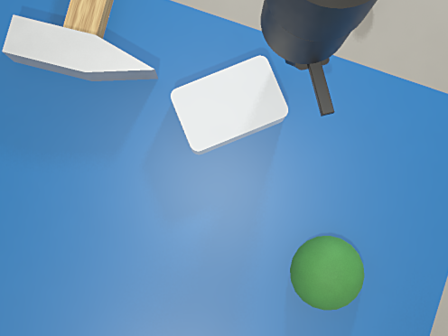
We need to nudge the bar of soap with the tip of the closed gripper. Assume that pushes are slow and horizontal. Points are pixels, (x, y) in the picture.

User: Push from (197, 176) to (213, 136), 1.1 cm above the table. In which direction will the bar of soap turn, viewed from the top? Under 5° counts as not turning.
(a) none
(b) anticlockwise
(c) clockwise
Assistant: c
